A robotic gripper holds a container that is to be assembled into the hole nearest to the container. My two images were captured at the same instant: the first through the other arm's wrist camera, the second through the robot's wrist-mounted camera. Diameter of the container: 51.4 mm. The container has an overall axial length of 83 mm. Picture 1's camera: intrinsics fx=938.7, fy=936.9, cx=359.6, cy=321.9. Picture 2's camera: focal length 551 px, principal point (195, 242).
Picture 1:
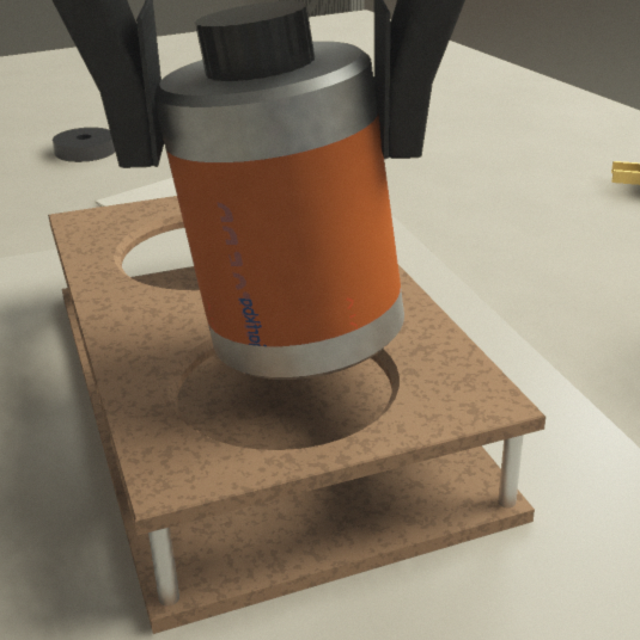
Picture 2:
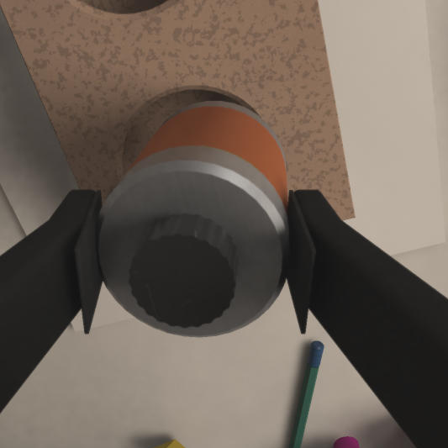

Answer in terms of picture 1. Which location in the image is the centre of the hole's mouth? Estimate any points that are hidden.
(284, 378)
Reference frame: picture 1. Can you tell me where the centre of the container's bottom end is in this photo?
(309, 332)
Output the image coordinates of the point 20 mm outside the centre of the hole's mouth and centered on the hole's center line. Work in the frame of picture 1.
(281, 314)
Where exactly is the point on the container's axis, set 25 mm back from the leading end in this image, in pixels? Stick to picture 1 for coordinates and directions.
(294, 247)
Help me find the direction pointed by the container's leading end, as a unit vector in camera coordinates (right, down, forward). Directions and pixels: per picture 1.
[0.14, 0.87, 0.47]
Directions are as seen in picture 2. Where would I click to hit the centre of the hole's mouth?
(195, 165)
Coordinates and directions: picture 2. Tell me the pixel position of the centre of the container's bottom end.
(215, 169)
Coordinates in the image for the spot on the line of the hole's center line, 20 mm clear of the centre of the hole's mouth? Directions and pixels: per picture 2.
(195, 185)
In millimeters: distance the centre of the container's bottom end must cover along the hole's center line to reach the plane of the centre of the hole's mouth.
12.3 mm
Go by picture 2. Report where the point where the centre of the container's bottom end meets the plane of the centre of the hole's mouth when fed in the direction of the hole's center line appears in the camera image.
(214, 157)
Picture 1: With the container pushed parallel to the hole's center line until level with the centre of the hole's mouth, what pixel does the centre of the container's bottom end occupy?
(311, 370)
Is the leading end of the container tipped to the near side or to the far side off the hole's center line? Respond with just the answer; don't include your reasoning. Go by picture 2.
Far side
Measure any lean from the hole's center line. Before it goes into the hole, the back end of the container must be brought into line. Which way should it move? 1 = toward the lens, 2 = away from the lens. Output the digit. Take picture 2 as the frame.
2
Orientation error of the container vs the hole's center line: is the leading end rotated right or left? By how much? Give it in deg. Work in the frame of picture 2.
7° right
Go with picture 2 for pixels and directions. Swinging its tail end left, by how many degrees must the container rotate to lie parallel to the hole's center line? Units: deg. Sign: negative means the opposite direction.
-7
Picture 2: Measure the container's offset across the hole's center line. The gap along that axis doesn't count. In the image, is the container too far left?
No
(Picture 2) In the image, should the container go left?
Yes
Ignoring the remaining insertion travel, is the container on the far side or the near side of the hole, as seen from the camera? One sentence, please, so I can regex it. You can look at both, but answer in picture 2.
It is on the near side.
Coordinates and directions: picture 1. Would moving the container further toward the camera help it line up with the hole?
Yes
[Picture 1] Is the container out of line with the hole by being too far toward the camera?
No
